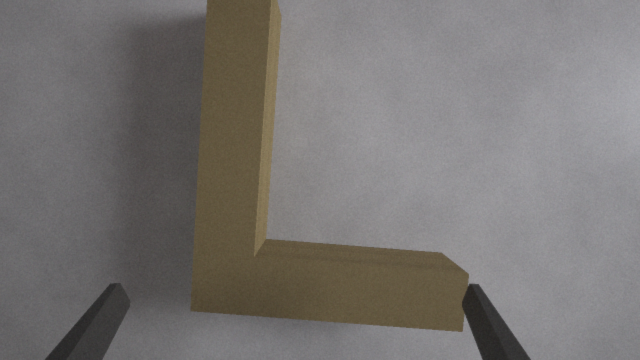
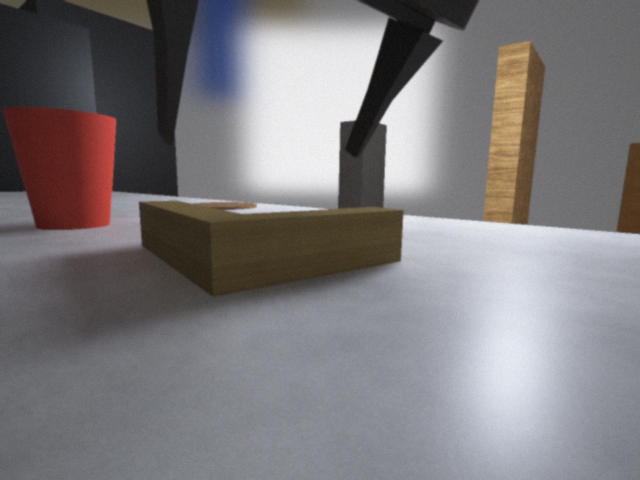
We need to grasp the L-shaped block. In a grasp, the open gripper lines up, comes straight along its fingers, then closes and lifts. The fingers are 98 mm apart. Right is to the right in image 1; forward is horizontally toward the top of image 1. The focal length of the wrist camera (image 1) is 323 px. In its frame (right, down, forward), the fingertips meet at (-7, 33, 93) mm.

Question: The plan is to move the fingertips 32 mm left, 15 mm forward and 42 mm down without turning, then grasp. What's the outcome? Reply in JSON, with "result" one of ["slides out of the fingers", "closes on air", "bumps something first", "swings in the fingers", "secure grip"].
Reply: {"result": "secure grip"}

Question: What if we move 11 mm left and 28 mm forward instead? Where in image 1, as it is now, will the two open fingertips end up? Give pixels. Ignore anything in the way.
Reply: (82, 194) and (429, 195)

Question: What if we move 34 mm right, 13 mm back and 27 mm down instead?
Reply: (260, 296) and (522, 297)

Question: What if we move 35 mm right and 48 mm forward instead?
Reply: (244, 125) and (595, 126)

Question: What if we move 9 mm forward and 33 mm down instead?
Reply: (175, 235) and (428, 235)

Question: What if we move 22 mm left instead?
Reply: (47, 292) and (387, 293)

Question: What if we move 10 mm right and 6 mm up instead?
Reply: (149, 302) and (513, 303)

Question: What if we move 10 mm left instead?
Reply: (90, 292) and (430, 293)
